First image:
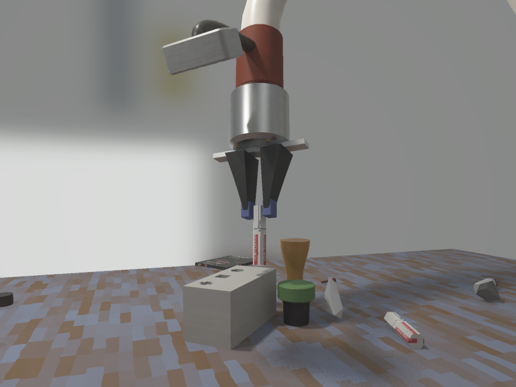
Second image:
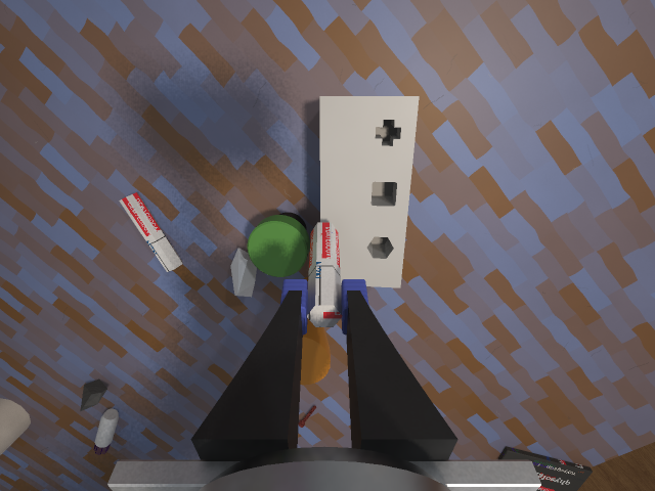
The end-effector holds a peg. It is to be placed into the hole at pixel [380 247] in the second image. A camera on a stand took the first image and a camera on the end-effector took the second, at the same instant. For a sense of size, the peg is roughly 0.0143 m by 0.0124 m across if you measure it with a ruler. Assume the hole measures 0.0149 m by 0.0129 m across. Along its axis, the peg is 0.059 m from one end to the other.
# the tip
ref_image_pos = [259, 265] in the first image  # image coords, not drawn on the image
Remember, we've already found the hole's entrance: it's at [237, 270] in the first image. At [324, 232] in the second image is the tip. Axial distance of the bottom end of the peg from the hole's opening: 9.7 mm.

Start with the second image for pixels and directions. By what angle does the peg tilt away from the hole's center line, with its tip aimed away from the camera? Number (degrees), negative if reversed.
-14

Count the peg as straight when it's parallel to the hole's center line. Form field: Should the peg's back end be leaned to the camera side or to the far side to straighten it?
The back end should be leaned 14° to the camera side.

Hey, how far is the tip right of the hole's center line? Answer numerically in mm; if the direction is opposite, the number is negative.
-30.6

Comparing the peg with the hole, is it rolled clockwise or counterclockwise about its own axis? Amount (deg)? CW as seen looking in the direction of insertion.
1° clockwise

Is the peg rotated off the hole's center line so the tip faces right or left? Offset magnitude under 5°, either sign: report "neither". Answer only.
left

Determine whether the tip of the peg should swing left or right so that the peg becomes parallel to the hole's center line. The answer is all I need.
right

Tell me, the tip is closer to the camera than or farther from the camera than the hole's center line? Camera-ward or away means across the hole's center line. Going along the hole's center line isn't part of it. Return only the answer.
closer

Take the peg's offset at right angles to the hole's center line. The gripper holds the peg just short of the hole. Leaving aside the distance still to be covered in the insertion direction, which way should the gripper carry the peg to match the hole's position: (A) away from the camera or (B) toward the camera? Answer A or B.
A
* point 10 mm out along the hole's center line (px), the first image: [237, 260]
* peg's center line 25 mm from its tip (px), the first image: [259, 239]
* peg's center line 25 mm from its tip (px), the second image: [324, 262]
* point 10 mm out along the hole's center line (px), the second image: [381, 255]
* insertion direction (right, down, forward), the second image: [0.10, -0.39, 0.92]
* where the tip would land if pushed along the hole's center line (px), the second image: [326, 226]
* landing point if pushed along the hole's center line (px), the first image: [259, 275]

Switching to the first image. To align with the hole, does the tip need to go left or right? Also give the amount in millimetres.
22.2 mm left

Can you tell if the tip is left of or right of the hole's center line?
right

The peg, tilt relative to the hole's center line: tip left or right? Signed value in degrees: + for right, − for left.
-1

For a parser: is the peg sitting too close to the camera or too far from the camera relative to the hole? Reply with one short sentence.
It is too close to the camera.

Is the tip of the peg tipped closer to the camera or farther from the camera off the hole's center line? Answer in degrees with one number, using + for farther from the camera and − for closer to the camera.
-15

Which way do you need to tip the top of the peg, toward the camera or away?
toward
